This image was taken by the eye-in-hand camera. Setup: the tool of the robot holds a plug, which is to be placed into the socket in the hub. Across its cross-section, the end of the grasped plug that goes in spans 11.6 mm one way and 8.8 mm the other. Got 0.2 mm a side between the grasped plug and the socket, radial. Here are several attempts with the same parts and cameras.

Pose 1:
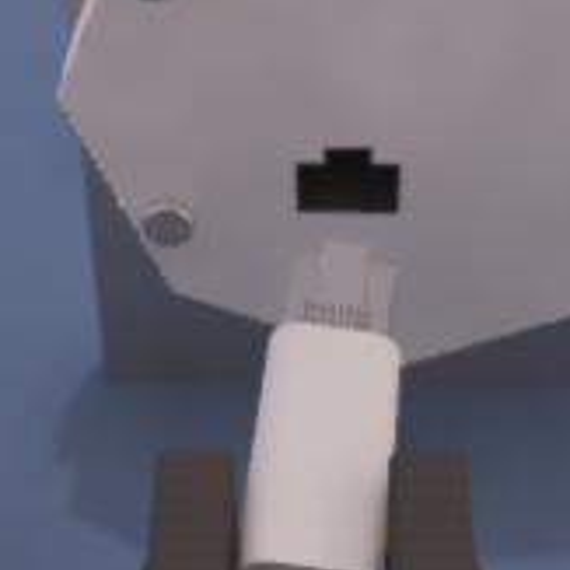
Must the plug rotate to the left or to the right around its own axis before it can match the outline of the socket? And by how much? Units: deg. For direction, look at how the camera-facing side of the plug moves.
7° left
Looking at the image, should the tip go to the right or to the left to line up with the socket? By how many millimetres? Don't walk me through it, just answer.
0.5 mm right
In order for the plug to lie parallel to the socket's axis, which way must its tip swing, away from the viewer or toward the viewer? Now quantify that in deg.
0°
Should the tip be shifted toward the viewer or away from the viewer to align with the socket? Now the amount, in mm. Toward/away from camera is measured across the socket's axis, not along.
1.4 mm toward
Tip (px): [341, 280]
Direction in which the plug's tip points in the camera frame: [0.08, -0.64, 0.77]

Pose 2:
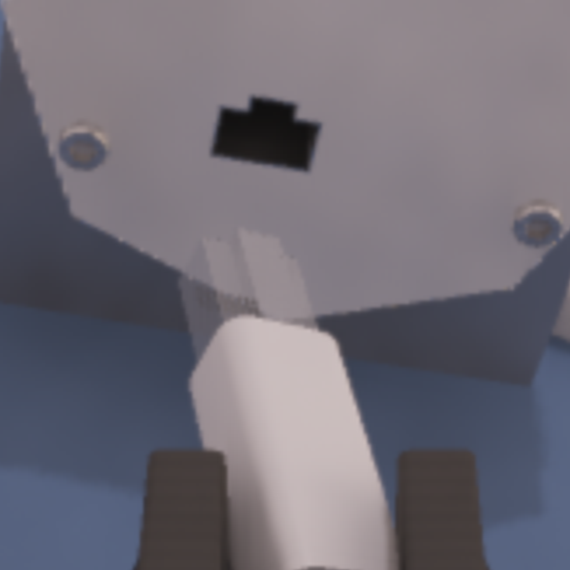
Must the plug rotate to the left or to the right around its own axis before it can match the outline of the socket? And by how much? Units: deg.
14° left
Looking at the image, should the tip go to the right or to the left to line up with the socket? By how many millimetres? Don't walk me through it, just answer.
2.5 mm right
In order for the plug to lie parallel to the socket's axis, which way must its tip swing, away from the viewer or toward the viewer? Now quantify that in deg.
2° away
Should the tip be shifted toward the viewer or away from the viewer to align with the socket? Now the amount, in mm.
1.6 mm toward
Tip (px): [237, 268]
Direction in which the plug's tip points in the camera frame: [-0.21, -0.67, 0.71]
